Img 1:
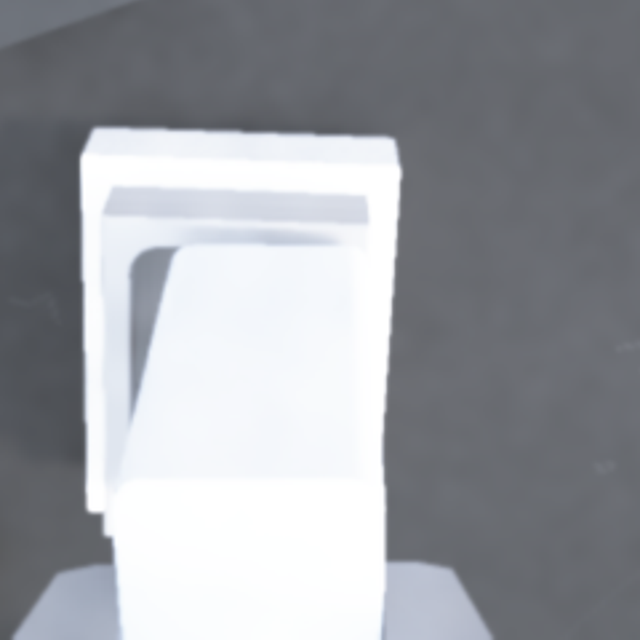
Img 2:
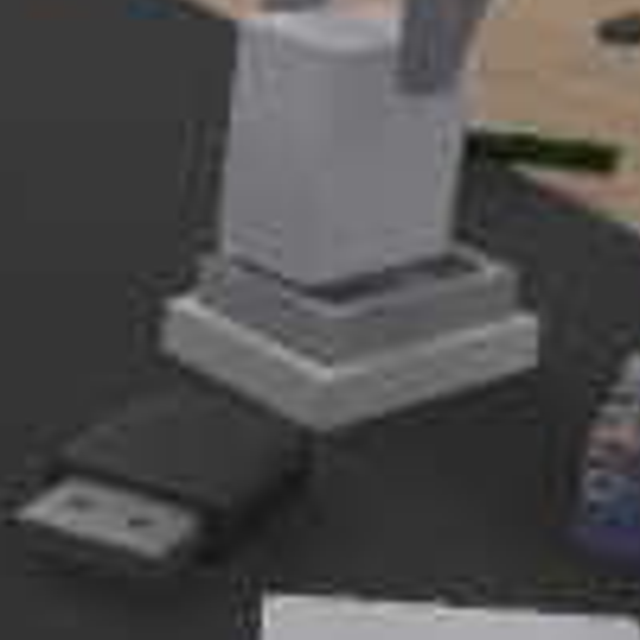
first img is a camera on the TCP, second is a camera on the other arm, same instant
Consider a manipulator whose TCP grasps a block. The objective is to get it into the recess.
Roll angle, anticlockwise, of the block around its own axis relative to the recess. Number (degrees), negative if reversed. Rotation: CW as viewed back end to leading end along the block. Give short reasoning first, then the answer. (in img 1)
Across its leading end, its midline runs from [177, 378] to [366, 379]
Matched to the recess, that would run from [177, 375] to [366, 383]
So it's rolled about 3° anticlockwise
=> 3
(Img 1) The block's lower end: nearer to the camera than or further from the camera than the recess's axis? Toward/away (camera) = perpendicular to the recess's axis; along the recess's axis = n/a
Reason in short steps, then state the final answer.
Img 1: leading end at [271, 379], recess at [232, 389]
Img 2: leading end at [333, 248], recess at [363, 263]
Let g be the gap along the axis, d the offset away from img 1's camera, and s the offset to the right in img 1
s ≈ 4.1 mm
In img 1 it looks -1.4 mm out along the axis: 0.59 g + 0.81 d - 0.02 s = -1.4
In img 2 it looks 1.6 mm out along the axis: 0.94 g + 0.23 d + 0.24 s = 1.6
Solving: g = 1.3 mm, d = -2.6 mm
=> Nearer
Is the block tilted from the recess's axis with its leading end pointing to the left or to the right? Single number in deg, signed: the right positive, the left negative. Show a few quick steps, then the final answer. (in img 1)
Leading end at [271, 379]
30 mm back along its center line: [254, 610]
If it were straight, that would be at [260, 610]
The difference has a component of 6.1 px to the left
At about 12.63 px/mm, that's 6.1 / 12.63 = 0.5 mm
Its back end leans asin(0.5 / 30) = 1° that way, so its leading end points to the right
=> 1
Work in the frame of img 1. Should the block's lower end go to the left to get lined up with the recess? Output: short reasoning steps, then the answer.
Leading end at [271, 379], recess at [232, 389]
Gap along the axis ≈ 1.3 mm
Pushed straight in, it lands at [272, 371]
Its miss has a component of 38.7 px to the right
Scale that way ≈ 9.53 px/mm
Offset = 38.7 / 9.53 = 4.1 mm
=> Yes
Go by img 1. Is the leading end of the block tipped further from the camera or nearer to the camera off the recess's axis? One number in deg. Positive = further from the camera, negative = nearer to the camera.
0
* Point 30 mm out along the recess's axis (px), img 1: [209, 619]
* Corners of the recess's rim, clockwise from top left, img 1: [128, 245], [342, 252], [327, 522], [130, 516]
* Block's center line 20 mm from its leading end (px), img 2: [349, 120]
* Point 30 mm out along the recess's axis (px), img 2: [386, 67]
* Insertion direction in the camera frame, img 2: [-0.12, 0.96, 0.25]
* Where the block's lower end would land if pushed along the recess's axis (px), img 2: [332, 257]
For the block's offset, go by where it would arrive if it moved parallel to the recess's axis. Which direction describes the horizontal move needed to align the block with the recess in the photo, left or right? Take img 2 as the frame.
Right
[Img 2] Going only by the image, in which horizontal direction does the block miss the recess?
Leftward
